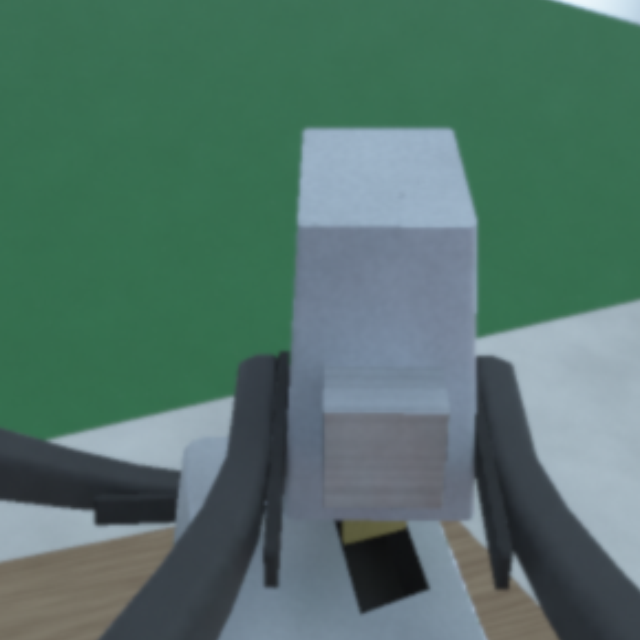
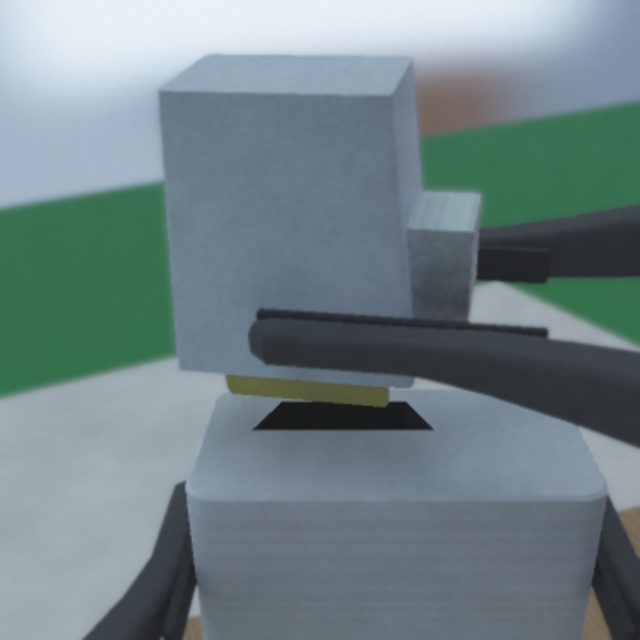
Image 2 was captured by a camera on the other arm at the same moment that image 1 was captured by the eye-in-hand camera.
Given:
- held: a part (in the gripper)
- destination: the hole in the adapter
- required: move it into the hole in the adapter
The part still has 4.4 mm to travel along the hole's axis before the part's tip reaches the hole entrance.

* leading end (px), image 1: (372, 482)
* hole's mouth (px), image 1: (374, 534)
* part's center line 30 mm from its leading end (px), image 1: (379, 254)
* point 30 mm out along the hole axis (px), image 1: (427, 314)
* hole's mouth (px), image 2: (343, 415)
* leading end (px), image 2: (313, 386)
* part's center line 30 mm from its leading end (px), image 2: (296, 159)
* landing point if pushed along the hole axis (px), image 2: (314, 415)
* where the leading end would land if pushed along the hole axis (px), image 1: (366, 511)
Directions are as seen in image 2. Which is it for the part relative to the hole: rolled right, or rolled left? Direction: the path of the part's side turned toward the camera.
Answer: left
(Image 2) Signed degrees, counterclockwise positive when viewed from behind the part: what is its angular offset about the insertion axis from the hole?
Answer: -11
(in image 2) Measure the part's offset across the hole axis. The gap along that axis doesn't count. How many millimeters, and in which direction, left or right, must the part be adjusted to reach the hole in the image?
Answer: 4.0 mm, right
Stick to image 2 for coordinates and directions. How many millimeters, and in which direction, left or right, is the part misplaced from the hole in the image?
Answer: 4.0 mm, left
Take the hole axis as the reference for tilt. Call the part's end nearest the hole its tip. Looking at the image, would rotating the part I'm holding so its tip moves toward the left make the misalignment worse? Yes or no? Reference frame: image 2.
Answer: No
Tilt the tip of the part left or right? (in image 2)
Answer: Left
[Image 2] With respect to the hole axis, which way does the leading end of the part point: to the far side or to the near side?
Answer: far side
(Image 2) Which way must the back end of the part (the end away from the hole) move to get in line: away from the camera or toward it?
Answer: Away from the camera
